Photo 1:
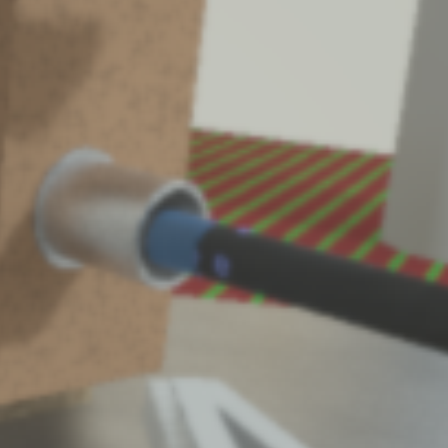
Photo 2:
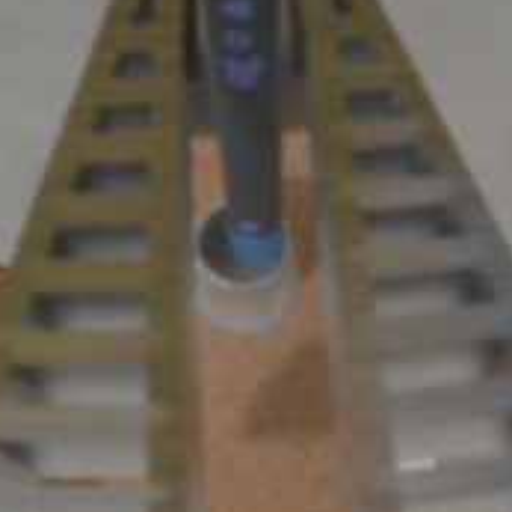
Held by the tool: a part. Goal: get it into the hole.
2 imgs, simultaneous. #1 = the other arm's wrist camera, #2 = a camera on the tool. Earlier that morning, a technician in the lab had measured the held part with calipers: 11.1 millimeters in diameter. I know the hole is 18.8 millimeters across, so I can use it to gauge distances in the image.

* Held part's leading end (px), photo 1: [163, 236]
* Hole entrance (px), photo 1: [173, 235]
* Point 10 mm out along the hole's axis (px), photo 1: [211, 246]
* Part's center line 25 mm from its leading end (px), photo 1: [263, 265]
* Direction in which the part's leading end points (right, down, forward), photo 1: [-0.65, -0.26, 0.71]
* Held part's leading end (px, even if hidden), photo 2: [256, 240]
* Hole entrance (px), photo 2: [241, 240]
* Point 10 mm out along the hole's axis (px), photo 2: [239, 222]
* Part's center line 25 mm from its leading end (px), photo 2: [253, 191]
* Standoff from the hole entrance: 0.2 mm
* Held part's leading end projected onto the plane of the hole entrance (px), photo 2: [256, 240]
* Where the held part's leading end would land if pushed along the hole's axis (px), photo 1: [162, 236]
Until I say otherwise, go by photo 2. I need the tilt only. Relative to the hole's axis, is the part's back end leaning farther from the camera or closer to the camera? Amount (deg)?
0 degrees
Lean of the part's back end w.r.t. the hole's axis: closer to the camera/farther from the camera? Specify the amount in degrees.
0 degrees
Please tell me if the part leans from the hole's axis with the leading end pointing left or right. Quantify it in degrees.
0 degrees
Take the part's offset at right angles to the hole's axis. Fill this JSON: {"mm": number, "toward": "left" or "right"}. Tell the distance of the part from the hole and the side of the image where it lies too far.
{"mm": 3.1, "toward": "right"}
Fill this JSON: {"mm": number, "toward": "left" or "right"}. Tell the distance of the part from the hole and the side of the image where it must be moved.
{"mm": 3.1, "toward": "left"}
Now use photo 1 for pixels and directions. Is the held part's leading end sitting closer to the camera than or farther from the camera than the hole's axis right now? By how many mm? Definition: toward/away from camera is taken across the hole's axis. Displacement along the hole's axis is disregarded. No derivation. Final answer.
3.0 mm closer
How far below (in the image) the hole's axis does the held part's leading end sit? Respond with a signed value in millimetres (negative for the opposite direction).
0.7
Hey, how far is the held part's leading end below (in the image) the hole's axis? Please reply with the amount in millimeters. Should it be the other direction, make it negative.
0.7
